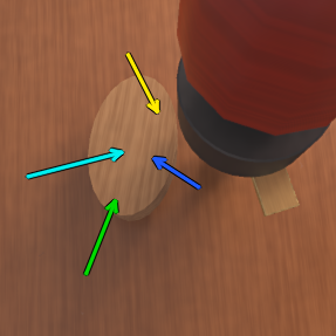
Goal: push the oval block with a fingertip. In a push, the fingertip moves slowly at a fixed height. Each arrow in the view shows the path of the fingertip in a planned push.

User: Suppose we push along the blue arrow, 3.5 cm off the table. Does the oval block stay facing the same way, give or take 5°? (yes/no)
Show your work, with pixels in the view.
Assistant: The push goes from [198, 187] to [154, 158].
In the view, it goes mostly left.
The center of mass is at [135, 150]. Projected to the push's height, it's at [133, 145].
The push's line passes through the center of mass.
Pushing left, through the center of mass, slides it with almost no turn.
Answer: yes
